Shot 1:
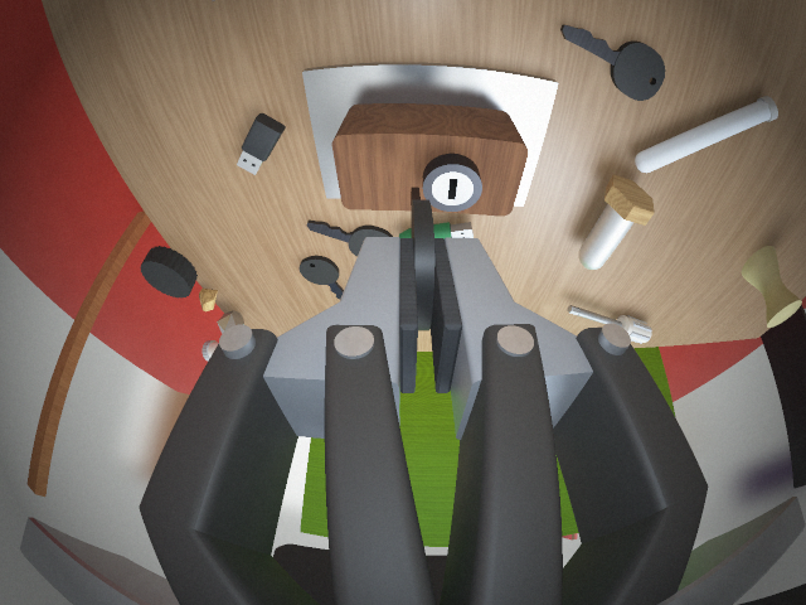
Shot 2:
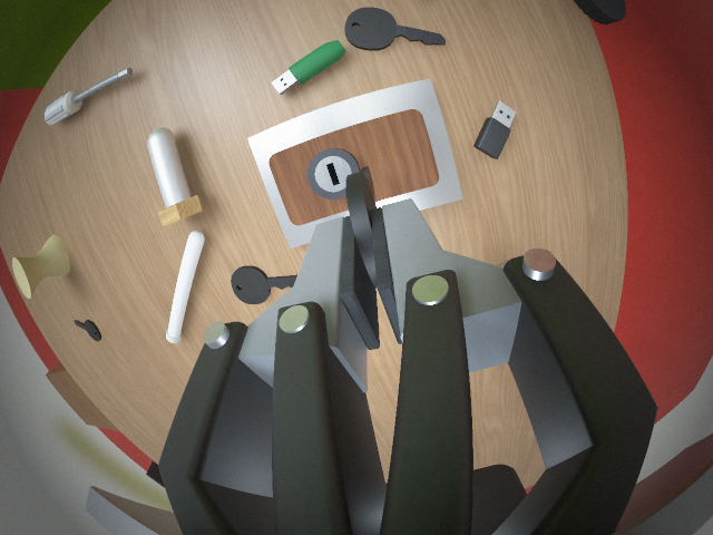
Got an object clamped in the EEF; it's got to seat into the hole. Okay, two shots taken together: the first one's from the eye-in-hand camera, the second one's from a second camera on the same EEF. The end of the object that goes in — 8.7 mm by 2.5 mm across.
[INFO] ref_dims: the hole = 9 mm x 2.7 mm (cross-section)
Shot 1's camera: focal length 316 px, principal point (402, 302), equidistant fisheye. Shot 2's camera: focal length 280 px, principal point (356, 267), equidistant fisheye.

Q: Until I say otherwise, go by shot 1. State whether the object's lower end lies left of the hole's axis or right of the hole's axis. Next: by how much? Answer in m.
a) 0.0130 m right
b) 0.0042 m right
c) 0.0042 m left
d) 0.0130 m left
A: d

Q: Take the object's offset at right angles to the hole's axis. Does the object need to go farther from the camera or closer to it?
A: Farther from the camera, by 3.0 mm.

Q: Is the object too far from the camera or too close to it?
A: Too close to the camera, by 3.0 mm.

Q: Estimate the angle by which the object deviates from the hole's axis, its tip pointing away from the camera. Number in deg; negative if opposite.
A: 15.7

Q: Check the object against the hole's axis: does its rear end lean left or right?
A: right

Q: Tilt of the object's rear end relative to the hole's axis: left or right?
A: right
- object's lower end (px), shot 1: (414, 196)
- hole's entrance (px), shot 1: (452, 189)
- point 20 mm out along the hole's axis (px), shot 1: (456, 227)
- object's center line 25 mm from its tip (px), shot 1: (417, 231)
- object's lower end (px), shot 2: (366, 170)
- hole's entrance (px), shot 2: (333, 174)
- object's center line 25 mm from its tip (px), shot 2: (368, 199)
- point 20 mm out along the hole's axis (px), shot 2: (326, 179)
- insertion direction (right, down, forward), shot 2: [0.03, -0.41, 0.91]
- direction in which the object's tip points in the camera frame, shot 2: [0.00, -0.65, 0.76]
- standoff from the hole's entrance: 0.0078 m
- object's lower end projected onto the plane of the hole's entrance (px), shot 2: (366, 168)
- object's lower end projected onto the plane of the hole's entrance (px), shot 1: (415, 183)

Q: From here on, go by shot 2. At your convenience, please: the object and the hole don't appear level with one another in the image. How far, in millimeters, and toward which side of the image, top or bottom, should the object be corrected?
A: Toward the bottom, 2.2 mm

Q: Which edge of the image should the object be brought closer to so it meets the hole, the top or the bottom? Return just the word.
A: bottom

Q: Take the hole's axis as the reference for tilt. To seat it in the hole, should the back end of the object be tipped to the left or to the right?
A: left

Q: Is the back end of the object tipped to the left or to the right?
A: right
